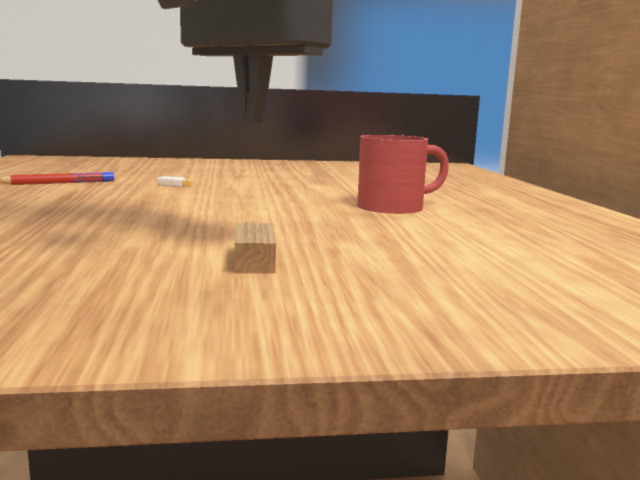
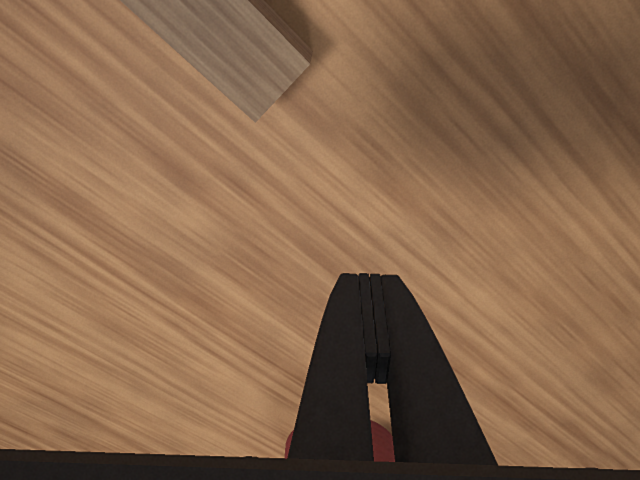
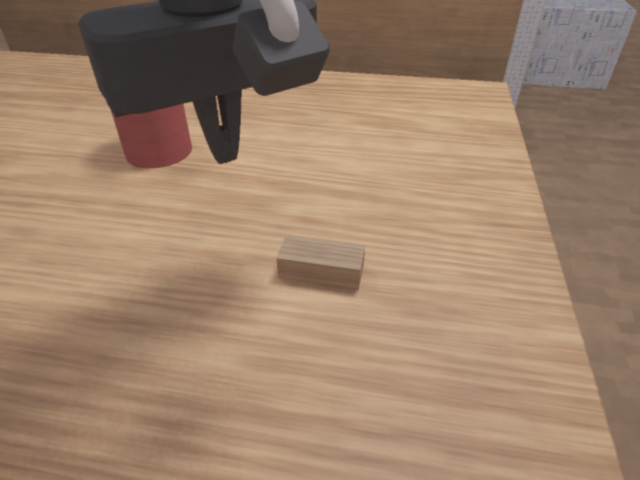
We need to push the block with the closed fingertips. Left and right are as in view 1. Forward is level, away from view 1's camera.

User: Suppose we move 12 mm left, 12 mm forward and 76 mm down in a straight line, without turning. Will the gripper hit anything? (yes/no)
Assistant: no
